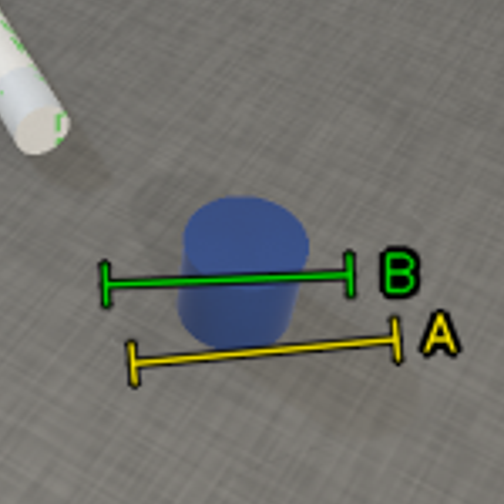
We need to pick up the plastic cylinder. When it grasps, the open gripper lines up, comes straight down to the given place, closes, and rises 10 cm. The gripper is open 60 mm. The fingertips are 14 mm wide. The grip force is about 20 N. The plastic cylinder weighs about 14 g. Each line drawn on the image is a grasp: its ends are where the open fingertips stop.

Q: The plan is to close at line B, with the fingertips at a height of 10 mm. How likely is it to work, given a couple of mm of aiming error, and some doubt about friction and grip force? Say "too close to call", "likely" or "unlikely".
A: likely
